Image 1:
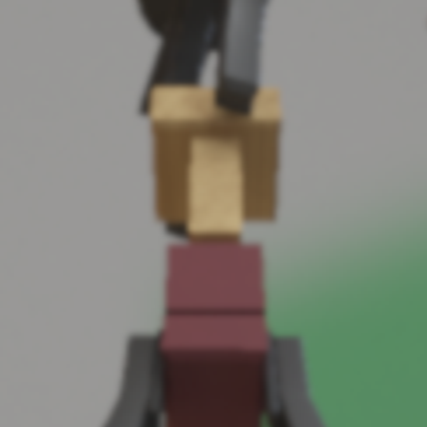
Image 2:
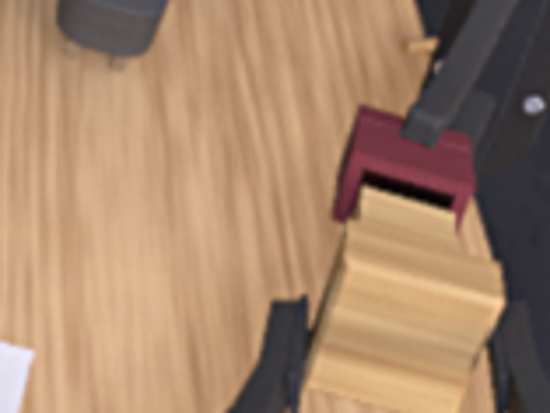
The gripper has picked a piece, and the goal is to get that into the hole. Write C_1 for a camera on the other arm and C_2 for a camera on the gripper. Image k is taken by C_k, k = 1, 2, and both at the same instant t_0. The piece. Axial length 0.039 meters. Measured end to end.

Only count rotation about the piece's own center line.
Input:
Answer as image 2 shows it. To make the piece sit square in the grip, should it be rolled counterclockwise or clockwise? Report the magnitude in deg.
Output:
Counterclockwise, 17.8 deg
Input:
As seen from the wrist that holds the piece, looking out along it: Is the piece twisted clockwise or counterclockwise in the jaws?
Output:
Clockwise
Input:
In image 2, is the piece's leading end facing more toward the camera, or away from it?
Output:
Away
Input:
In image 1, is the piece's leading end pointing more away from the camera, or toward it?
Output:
Toward
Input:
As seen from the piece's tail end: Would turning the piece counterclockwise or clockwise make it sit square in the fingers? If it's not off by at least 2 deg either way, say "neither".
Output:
Counterclockwise
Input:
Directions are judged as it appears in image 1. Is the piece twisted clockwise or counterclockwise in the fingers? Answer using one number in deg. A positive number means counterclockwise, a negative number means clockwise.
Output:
17.8
